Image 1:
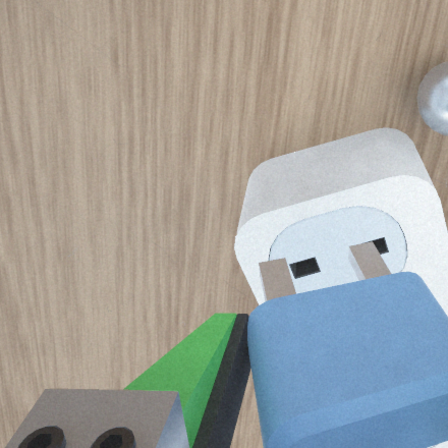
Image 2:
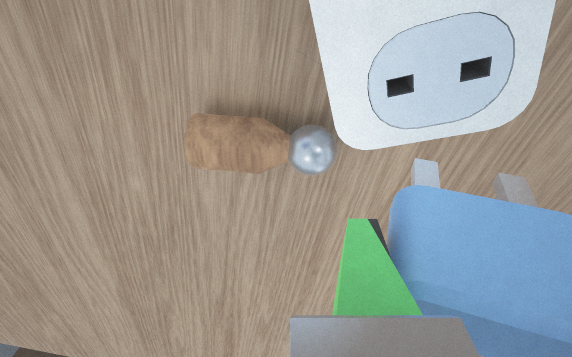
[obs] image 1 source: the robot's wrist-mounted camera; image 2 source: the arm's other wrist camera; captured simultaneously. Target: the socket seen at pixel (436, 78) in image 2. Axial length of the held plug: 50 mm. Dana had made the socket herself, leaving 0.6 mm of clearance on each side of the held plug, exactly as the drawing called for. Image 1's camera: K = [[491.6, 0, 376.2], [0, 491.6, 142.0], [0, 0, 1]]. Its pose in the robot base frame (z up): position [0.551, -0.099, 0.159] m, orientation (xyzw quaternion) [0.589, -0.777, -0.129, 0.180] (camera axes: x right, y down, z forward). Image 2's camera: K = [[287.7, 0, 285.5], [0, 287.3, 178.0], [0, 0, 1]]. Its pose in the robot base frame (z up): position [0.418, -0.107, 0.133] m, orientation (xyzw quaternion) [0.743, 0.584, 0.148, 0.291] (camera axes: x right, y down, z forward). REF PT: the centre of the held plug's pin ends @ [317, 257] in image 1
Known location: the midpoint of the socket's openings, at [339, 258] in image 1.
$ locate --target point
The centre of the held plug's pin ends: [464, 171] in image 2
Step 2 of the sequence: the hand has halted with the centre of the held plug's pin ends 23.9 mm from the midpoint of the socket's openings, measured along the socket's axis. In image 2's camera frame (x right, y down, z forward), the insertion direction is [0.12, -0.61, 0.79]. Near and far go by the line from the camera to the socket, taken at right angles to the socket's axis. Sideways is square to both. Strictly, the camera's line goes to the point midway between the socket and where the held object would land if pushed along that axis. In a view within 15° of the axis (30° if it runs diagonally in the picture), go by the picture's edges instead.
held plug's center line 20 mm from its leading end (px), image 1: [339, 311]
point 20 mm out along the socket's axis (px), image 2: [458, 103]
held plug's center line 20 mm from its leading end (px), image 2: [474, 219]
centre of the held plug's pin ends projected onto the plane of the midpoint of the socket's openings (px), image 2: [439, 132]
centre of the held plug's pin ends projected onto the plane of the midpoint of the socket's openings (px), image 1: [315, 206]

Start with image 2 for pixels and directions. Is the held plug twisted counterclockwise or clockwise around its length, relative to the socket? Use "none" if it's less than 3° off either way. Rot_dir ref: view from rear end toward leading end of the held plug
clockwise

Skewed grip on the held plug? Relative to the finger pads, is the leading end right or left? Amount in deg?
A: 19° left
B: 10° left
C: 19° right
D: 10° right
C

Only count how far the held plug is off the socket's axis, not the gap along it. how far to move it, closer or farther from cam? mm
closer, 18.3 mm

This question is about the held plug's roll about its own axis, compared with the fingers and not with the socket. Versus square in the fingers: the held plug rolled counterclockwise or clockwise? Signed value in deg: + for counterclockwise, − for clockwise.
0

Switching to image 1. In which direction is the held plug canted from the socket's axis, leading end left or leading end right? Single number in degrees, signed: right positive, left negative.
-12

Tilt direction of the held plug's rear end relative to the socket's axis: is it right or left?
right

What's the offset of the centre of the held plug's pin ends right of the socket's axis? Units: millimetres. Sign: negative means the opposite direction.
-6.0

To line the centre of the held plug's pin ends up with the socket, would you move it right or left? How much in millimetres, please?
6.0 mm right
